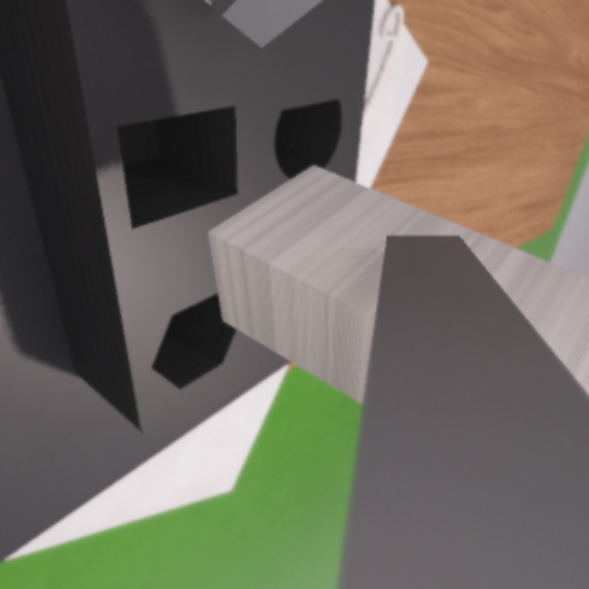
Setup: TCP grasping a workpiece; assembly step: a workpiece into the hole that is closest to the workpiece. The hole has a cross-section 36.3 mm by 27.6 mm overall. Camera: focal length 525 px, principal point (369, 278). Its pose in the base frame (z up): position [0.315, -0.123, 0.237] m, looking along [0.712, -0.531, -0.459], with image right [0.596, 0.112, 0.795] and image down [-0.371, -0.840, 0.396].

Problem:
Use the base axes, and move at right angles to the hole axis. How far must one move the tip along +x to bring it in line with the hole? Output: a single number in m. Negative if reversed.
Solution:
+0.006
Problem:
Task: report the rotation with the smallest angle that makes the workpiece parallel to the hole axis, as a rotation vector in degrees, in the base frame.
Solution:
[-3, -5, 0]
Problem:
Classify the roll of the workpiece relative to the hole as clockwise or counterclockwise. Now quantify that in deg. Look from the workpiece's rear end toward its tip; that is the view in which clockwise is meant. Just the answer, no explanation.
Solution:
counterclockwise, 9°
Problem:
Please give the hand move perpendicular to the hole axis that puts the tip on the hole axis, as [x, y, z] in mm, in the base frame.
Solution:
[6.0, 5.7, 0.0]
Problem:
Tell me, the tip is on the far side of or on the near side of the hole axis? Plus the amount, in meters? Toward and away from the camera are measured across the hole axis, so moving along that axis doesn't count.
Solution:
near side, 0.002 m
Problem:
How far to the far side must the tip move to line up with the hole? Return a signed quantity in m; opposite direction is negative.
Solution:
+0.002
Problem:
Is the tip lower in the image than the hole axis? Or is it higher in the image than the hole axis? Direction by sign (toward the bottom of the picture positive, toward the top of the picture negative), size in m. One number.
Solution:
+0.008
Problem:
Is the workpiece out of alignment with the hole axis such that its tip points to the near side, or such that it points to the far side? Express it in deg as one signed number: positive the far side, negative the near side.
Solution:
-6
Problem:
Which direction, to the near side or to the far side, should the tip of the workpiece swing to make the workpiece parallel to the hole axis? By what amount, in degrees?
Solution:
far side, 6°
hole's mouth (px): (185, 165)
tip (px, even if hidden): (266, 240)
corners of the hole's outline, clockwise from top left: (116, 126), (235, 105), (237, 194), (131, 229)
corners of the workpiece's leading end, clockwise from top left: (208, 231), (309, 167), (310, 246), (222, 315)
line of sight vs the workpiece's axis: 57°
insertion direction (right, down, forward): [-0.79, -0.40, 0.46]
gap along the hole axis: 0.038 m
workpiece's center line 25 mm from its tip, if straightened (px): (347, 281)
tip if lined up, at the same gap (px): (285, 211)
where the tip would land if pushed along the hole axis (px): (168, 189)
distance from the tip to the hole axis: 0.008 m
